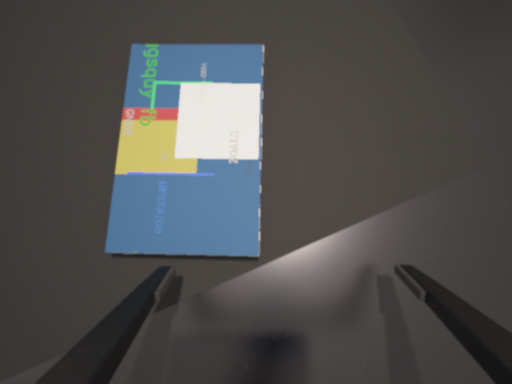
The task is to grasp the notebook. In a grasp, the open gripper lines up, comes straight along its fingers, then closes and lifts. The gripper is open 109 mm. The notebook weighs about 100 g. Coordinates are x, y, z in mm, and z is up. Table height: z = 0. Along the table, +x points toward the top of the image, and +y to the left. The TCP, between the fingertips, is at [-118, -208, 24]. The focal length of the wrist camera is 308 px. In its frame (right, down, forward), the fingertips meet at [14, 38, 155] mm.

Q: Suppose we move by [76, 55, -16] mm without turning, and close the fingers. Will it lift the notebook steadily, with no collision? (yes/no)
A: yes

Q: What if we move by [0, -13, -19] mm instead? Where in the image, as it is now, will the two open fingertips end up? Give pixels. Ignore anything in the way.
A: [209, 268] and [403, 267]

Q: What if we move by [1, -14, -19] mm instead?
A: [210, 267] and [405, 266]
